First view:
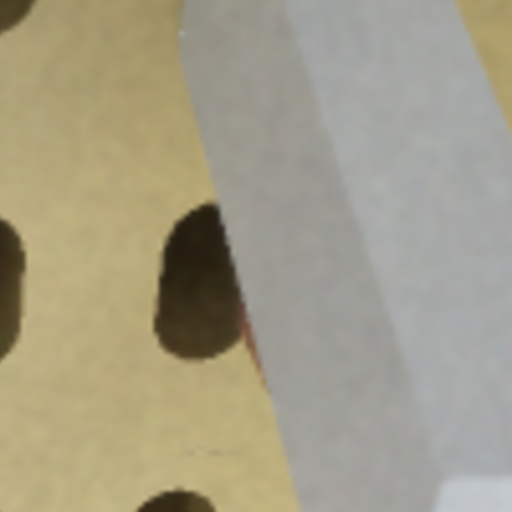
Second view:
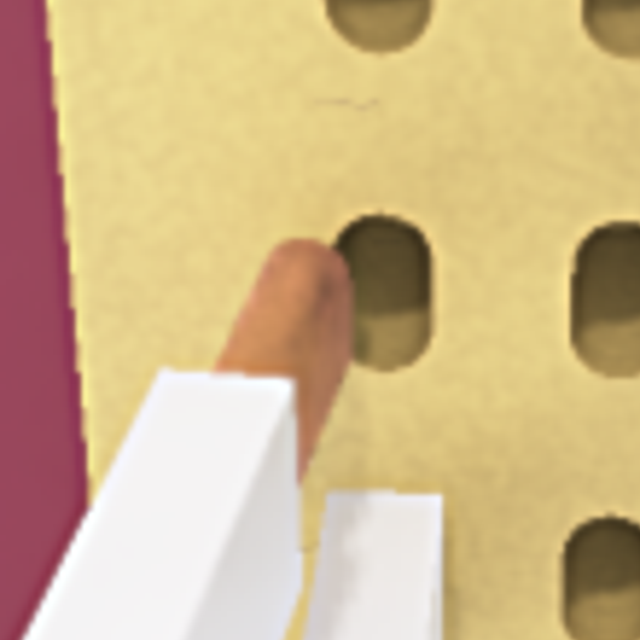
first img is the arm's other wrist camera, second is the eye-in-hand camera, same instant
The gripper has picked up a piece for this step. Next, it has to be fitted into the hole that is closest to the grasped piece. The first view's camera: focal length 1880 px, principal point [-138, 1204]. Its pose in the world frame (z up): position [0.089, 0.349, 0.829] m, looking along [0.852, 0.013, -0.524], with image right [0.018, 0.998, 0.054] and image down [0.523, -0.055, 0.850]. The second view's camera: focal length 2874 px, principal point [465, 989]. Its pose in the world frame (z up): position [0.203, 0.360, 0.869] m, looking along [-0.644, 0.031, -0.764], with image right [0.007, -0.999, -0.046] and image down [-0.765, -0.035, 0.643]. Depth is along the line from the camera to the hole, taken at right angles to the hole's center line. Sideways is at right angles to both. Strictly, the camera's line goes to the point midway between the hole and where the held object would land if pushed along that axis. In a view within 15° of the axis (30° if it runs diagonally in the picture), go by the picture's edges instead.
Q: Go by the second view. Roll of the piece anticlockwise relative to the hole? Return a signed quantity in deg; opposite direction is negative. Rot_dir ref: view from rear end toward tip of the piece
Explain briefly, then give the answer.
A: Across its tip, its midline runs from [264, 305] to [353, 312]
Matched to the hole, that would run from [264, 305] to [353, 312]
So it's rolled about 0°
Answer: 0

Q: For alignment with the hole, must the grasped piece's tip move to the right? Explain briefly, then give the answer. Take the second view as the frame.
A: Tip at [309, 309], hole at [382, 294]
Gap along the axis ≈ 0.4 mm
Pushed straight in, it lands at [310, 305]
Its miss has a component of 69.6 px to the left
Scale that way ≈ 21.67 px/mm
Offset = 69.6 / 21.67 = 3.2 mm
Answer: Yes

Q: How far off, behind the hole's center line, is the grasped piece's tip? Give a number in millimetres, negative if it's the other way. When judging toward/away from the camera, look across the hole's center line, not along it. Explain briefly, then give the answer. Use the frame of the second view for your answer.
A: The second view: tip at [309, 309], hole at [382, 294]
The first view: tip at [284, 271], hole at [208, 283]
Let g be the gap along the axis, d the offset away from the second view's camera, and s the offset to the right in the second view
s ≈ -3.2 mm
In the second view it looks 1.2 mm out along the axis: 0.45 g + 0.89 d + 0.02 s = 1.2
In the first view it looks 0.7 mm out along the axis: 0.57 g - 0.71 d - 0.42 s = 0.7
Solving: g = 0.4 mm, d = 1.2 mm
Answer: +1.2

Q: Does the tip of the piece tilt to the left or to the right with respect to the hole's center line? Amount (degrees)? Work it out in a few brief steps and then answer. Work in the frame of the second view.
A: Tip at [309, 309]
20 mm back along its center line: [211, 530]
If it were straight, that would be at [266, 534]
The difference has a component of 54.8 px to the left
At about 24.51 px/mm, that's 54.8 / 24.51 = 2.2 mm
Its rear end leans asin(2.2 / 20) = 6° that way, so its tip points to the right
Answer: Right, 6°
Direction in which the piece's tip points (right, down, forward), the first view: [-0.17, -0.84, 0.52]
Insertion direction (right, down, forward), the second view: [0.05, -0.64, 0.76]
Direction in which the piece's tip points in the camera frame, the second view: [0.16, -0.63, 0.76]
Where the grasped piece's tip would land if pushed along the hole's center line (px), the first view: [283, 266]
